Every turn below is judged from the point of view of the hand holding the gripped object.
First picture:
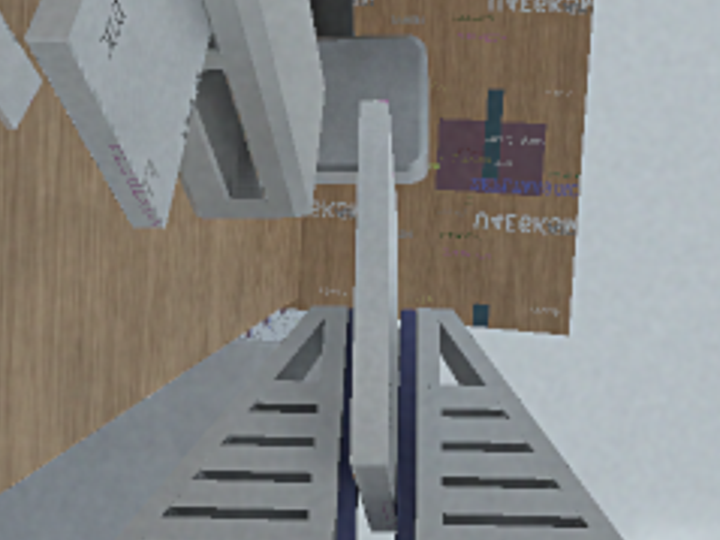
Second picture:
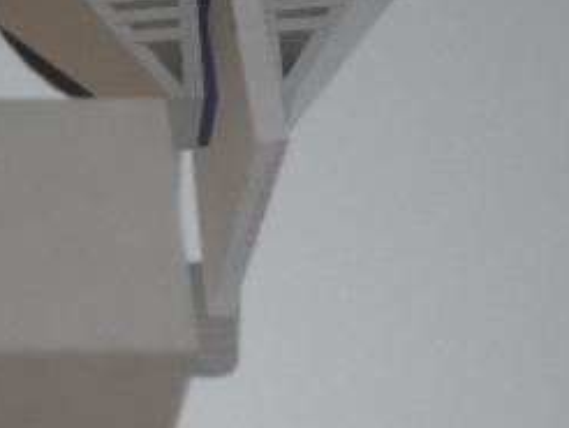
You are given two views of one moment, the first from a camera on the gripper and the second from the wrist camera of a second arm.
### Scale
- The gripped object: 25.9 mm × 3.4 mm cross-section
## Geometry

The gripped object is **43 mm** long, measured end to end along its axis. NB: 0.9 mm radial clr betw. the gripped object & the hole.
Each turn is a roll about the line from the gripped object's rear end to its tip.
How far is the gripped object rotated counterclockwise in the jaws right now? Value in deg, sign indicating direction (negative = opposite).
4
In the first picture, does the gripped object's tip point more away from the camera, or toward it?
away
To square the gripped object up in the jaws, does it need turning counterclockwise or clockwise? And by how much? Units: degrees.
clockwise, 4°
